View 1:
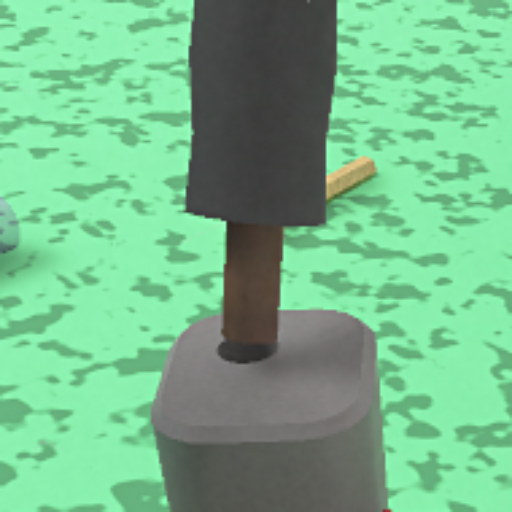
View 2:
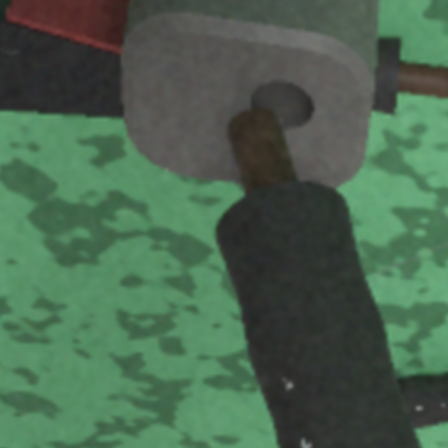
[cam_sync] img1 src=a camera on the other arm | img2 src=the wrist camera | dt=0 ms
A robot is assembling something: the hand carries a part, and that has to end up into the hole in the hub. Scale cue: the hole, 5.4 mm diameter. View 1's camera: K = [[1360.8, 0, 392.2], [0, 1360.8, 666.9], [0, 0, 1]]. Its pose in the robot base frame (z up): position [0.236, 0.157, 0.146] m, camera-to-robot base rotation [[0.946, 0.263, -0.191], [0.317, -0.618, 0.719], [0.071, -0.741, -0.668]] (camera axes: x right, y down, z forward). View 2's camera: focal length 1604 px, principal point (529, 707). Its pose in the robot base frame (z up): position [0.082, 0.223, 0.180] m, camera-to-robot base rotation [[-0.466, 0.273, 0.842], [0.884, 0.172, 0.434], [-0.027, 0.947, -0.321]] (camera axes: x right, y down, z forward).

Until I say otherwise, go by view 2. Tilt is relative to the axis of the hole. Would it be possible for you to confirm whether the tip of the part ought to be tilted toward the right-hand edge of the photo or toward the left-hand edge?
It ought to be tilted toward the right-hand edge.
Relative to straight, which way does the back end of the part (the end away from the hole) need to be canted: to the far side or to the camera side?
Camera side
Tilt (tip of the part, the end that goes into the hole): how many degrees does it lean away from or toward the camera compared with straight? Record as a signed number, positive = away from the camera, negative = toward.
-8°
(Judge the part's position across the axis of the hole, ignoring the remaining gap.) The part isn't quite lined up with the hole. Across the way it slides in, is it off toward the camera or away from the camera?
away
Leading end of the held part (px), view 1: (249, 338)
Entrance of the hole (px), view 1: (248, 347)
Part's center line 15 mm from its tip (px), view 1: (258, 150)
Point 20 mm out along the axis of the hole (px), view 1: (214, 114)
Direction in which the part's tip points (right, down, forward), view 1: [-0.09, 0.92, 0.39]
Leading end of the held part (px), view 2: (253, 125)
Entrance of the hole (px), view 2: (282, 105)
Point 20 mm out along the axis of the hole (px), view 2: (265, 286)
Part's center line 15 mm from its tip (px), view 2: (297, 275)
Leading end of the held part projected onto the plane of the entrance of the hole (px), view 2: (255, 107)
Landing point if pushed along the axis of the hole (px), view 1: (252, 360)
